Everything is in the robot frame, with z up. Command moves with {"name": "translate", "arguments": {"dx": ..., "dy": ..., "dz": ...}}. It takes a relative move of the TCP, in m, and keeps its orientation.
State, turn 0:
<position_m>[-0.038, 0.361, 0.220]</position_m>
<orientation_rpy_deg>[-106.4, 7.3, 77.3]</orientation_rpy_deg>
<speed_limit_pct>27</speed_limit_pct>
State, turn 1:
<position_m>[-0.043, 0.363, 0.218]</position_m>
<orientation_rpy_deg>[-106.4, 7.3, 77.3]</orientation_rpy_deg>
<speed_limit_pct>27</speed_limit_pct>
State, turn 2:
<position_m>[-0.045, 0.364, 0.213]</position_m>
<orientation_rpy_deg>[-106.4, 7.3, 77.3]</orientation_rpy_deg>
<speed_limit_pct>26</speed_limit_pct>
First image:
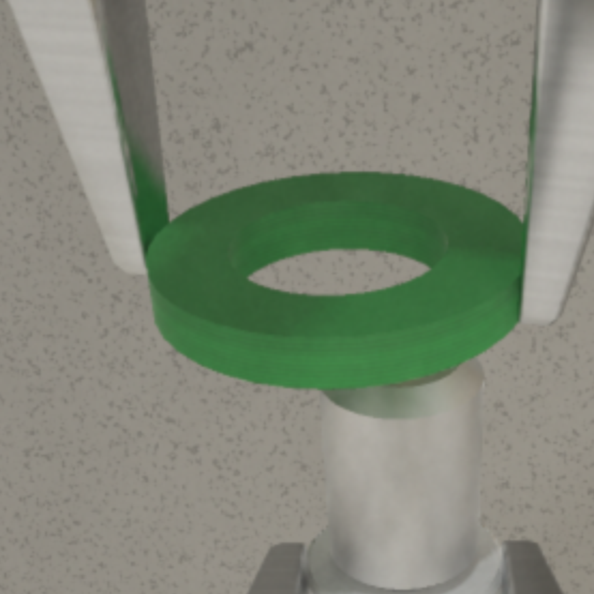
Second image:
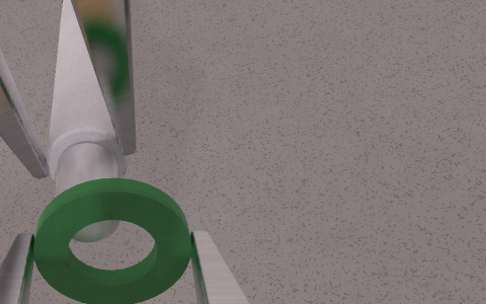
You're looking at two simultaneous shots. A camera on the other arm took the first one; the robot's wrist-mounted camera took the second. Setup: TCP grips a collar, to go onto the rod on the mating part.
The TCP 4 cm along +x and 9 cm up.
{"name": "translate", "arguments": {"dx": 0.040, "dy": 0.000, "dz": 0.090}}

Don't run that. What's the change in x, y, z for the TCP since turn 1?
[-0.002, 0.001, -0.005]

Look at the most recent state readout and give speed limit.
26%
